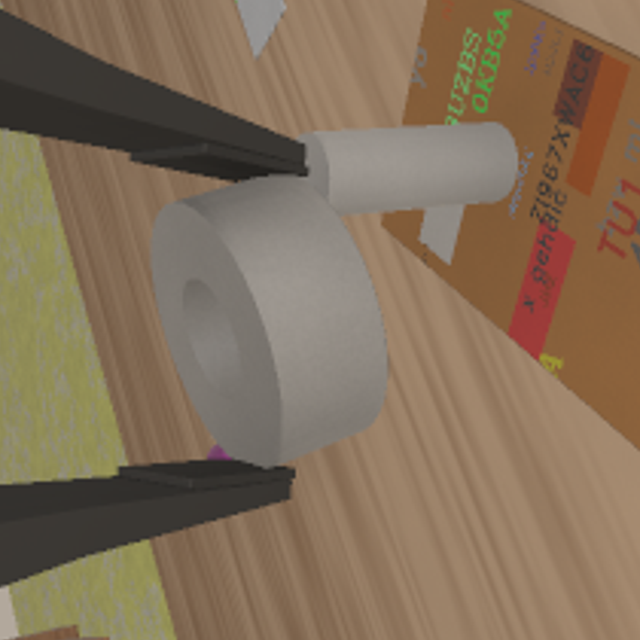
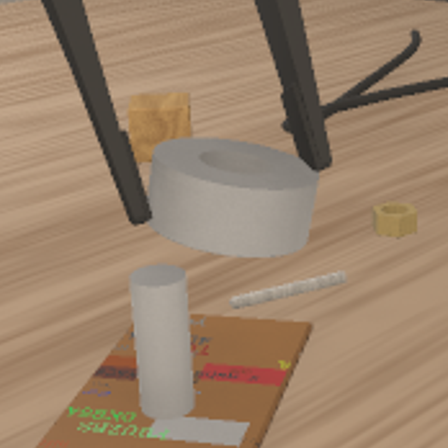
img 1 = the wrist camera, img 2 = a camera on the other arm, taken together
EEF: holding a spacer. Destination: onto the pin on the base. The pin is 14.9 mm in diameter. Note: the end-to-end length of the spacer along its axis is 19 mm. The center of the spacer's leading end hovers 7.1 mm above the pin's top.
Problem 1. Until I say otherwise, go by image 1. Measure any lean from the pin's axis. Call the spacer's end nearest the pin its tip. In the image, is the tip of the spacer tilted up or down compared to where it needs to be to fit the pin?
up

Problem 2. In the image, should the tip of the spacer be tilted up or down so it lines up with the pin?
down
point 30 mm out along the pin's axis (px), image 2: (149, 166)
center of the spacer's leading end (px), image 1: (311, 304)
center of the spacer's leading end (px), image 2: (226, 226)
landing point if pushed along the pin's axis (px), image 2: (227, 251)
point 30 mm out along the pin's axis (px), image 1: (146, 187)
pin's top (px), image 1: (308, 175)
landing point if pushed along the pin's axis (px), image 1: (348, 299)
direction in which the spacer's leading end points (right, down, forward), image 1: [0.88, -0.31, 0.37]

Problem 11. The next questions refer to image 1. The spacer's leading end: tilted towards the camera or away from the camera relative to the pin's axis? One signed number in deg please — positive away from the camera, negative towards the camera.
-1.4

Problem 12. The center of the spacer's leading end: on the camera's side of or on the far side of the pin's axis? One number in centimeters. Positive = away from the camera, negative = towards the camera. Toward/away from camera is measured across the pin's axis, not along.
-0.99

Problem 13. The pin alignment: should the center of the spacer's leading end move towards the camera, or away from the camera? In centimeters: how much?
0.99 cm away
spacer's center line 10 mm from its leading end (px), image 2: (232, 192)
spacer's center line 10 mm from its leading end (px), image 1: (258, 322)
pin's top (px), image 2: (157, 275)

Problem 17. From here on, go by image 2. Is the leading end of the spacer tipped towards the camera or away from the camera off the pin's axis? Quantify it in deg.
0.7 degrees towards
